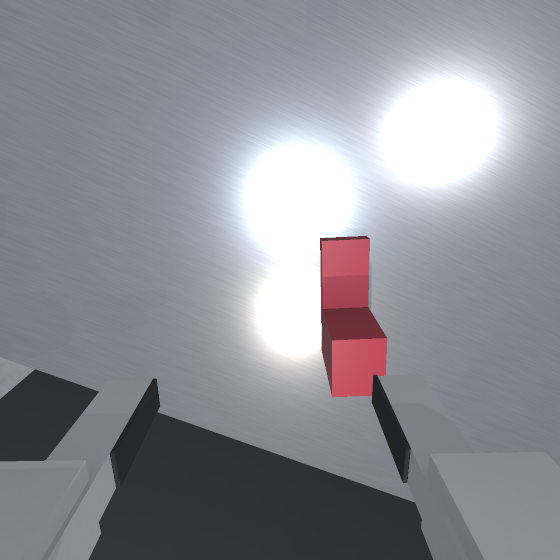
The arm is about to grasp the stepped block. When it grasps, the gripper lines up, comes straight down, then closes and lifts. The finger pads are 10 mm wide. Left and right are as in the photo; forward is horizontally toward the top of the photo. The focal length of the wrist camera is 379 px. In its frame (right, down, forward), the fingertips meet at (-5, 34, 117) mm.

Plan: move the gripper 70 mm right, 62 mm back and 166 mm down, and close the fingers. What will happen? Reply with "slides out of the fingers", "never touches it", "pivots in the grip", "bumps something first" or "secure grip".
secure grip

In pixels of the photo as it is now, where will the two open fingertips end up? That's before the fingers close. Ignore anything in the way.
(321, 337) and (406, 335)

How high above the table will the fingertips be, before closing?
53 mm
